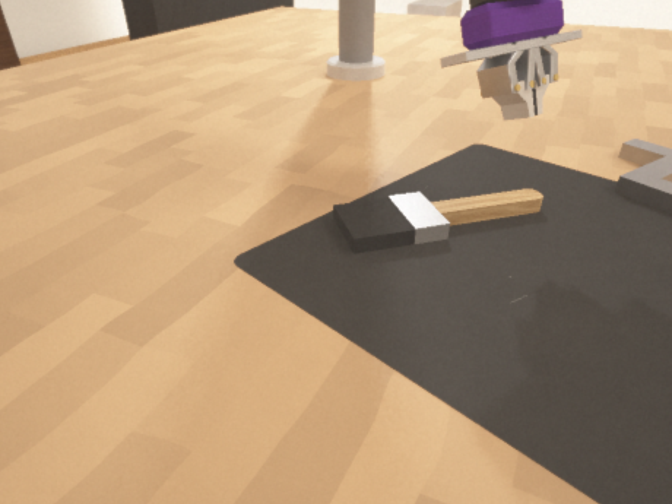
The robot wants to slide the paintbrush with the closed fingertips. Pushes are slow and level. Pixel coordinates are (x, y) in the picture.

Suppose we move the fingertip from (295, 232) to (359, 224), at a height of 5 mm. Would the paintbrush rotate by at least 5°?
No

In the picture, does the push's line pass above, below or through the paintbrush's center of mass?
Through it

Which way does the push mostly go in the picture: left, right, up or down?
right
